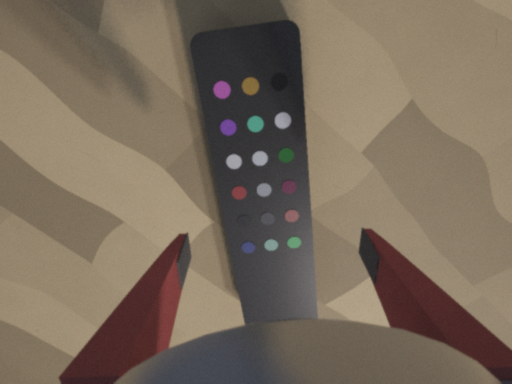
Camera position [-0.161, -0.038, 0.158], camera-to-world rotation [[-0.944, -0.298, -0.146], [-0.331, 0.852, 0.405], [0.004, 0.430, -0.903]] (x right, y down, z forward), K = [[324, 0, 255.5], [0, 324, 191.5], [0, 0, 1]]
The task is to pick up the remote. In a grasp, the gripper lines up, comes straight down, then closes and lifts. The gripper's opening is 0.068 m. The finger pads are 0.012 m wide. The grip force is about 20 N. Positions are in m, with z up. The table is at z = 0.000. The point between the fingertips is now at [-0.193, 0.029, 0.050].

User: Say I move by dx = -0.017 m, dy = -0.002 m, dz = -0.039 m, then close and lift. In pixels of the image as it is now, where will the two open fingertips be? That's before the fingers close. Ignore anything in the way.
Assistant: [237, 206] and [369, 203]

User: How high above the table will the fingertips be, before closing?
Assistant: 0.010 m

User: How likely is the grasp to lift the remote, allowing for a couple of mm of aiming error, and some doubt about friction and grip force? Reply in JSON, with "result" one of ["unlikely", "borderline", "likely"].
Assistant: {"result": "unlikely"}

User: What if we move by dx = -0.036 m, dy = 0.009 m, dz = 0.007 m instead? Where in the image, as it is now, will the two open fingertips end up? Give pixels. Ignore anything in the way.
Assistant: [266, 295] and [433, 291]

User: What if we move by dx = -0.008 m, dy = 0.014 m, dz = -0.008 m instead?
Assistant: [202, 263] and [356, 259]

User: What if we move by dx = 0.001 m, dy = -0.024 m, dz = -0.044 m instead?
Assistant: [215, 153] and [353, 149]
